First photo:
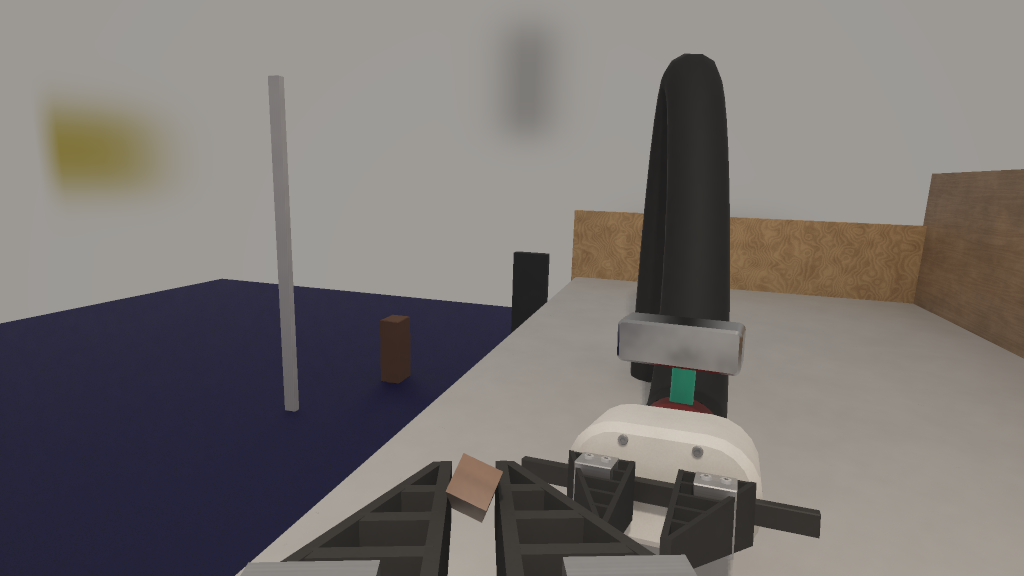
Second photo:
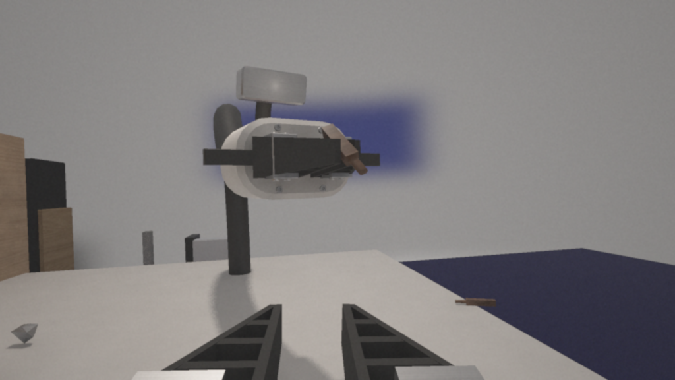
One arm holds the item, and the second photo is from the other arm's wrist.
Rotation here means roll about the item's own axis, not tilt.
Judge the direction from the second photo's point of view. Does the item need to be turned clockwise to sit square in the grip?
Yes
